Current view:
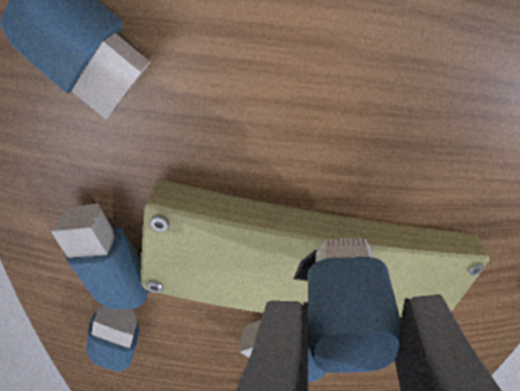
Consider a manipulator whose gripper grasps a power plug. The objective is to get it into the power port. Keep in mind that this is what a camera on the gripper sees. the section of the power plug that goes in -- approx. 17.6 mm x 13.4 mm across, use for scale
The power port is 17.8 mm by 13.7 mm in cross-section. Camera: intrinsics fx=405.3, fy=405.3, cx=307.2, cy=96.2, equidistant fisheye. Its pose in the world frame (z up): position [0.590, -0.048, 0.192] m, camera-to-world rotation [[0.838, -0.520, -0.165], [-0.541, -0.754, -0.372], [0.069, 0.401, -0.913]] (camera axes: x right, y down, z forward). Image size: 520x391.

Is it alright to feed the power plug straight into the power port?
No. Tilt the power plug's back end 3° right and 8° away from the camera, pivoting on its leading end. Turn it 16° clockwise, as seen from its back end. Move the power plug 6 mm left and 9 mm away from the camera. Then guide it straight in.
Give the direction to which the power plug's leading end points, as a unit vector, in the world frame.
[-0.01, -0.15, -0.99]
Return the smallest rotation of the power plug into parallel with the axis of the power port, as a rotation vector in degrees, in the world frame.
[8, -1, 0]
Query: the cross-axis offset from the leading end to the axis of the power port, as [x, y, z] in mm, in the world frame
[-9.0, -5.4, 0.0]
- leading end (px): [344, 254]
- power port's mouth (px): [327, 268]
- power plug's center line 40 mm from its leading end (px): [356, 353]
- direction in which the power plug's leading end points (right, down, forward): [0.00, -0.28, 0.96]
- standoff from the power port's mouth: 3 mm
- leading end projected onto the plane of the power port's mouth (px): [343, 248]
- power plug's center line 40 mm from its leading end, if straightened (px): [365, 363]
